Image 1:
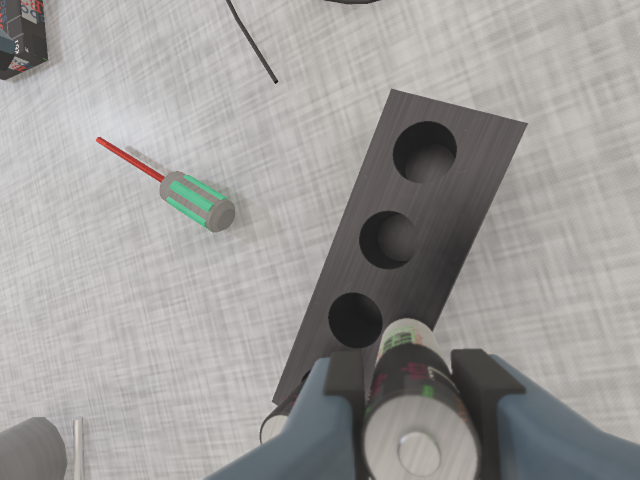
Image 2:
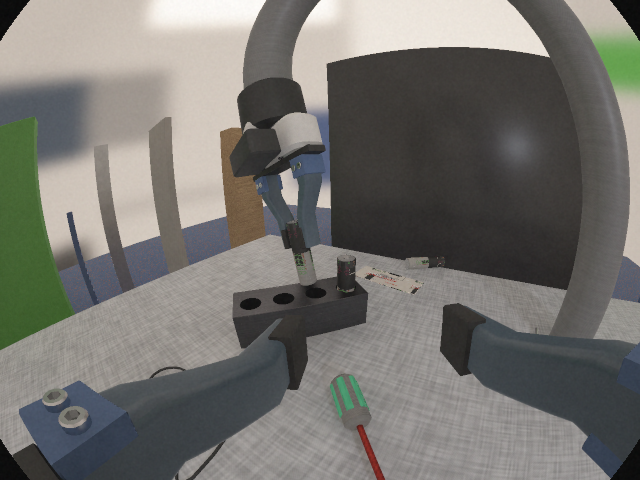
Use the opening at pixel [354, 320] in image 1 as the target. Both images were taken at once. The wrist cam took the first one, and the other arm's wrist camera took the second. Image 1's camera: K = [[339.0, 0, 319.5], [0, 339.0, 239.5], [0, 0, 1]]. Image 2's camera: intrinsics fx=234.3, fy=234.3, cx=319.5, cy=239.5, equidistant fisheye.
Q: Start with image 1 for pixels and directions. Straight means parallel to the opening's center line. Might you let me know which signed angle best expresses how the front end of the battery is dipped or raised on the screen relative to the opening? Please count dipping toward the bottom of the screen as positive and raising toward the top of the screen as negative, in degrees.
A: +5°
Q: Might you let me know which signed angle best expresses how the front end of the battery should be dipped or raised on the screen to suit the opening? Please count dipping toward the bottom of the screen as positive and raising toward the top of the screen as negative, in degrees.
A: -5°
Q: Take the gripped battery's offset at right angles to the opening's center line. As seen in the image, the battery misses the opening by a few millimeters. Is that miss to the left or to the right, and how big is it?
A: To the right, 19.6 mm
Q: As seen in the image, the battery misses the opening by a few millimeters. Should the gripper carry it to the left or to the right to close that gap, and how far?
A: To the left, 19.6 mm
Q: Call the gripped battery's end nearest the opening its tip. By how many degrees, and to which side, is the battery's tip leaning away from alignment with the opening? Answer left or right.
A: 8 degrees, left
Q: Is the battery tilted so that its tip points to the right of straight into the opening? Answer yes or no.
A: no
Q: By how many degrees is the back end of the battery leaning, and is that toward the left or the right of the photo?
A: 8°, toward the right.
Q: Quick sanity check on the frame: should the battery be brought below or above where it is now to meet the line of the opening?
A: Above
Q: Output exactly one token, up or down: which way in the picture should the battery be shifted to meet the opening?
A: up
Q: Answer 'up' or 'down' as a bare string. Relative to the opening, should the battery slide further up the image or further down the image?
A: up
